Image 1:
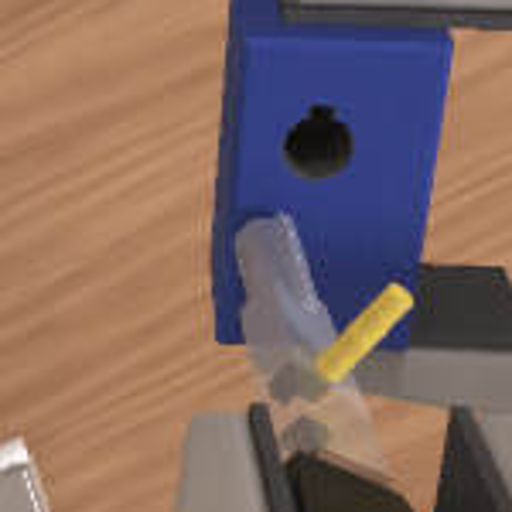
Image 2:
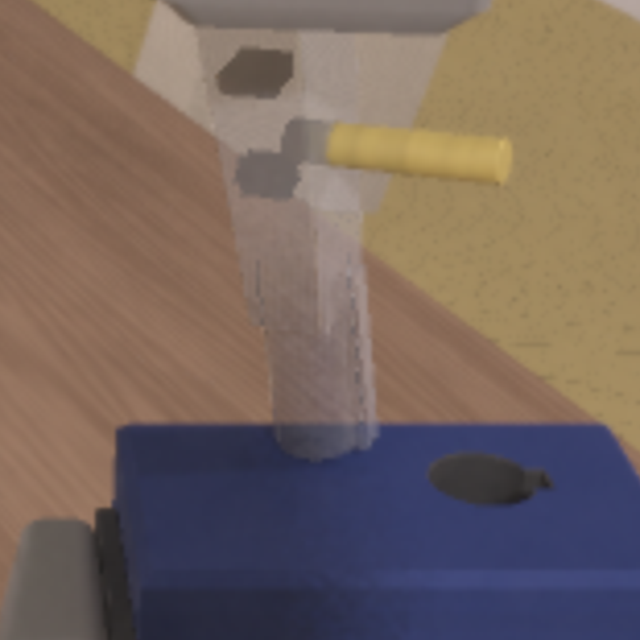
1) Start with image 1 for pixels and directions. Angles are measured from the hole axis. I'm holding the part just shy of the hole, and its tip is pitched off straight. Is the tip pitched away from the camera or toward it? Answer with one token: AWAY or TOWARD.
TOWARD
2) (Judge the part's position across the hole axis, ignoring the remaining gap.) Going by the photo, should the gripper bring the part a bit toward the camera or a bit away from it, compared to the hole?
A bit toward the camera, 8.5 mm.
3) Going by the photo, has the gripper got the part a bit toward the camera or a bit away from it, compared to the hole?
A bit away from the camera, 8.5 mm.
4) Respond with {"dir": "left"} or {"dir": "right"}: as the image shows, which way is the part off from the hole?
{"dir": "left"}
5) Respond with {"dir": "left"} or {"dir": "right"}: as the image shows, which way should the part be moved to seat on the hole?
{"dir": "right"}
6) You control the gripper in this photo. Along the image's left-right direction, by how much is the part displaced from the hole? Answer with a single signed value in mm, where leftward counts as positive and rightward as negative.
+7.1 mm
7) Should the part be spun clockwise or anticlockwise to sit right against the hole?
anticlockwise
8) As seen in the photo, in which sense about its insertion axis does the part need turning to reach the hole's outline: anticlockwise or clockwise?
anticlockwise
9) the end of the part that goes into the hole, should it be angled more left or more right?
right
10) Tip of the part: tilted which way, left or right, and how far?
4° to the left
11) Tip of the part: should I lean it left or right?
Right.
